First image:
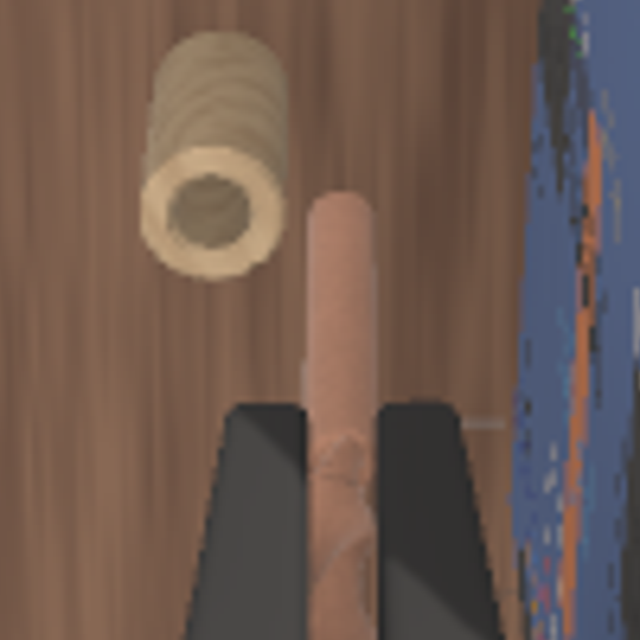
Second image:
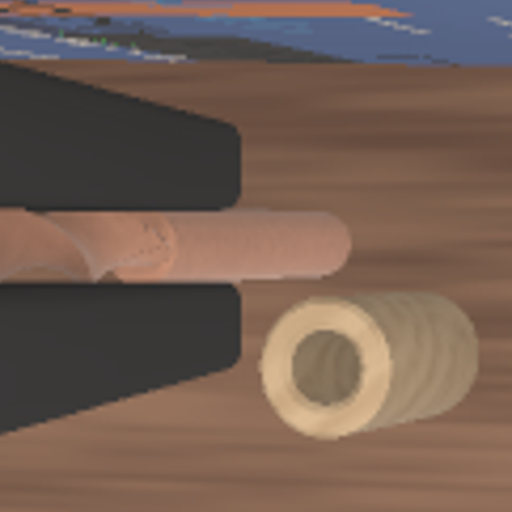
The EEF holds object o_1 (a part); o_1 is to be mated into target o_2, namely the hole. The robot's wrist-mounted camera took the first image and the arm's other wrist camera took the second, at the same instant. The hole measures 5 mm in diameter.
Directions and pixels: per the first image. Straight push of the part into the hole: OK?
Not yet. Shift the part 8.1 mm left. Then push it straight in.
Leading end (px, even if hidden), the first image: (341, 218)
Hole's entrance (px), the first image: (212, 216)
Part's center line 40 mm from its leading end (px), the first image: (342, 587)
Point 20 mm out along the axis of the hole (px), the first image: (200, 372)
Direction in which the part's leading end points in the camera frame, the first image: [0.00, -0.32, 0.95]
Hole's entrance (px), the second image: (323, 367)
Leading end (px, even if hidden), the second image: (322, 243)
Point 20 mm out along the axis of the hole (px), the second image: (191, 386)
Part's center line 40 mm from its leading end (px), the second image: (39, 247)
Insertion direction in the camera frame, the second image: [0.32, 0.06, 0.95]
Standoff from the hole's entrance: 0.2 mm
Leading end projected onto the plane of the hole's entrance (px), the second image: (323, 243)
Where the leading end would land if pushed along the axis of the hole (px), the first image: (341, 216)
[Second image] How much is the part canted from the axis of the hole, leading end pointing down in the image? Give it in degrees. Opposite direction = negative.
-0.3
